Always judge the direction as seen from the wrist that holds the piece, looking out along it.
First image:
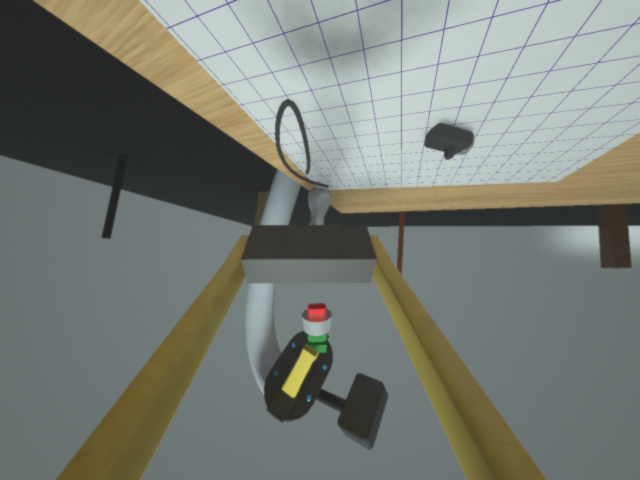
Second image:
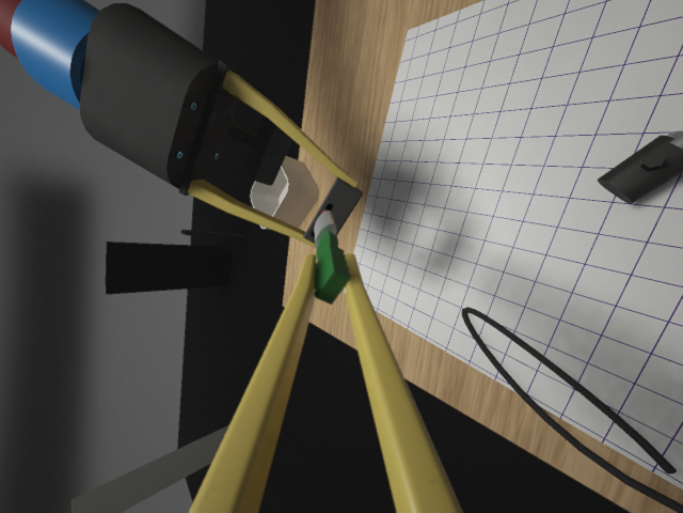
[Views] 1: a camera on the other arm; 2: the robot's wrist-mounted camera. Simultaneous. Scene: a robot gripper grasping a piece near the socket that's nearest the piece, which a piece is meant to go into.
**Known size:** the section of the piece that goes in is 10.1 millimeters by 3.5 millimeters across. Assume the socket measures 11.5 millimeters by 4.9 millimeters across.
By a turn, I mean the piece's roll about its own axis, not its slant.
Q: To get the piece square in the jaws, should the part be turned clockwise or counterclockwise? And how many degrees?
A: counterclockwise, 32°
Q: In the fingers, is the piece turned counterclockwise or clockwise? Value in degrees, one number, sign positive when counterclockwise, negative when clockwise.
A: -32
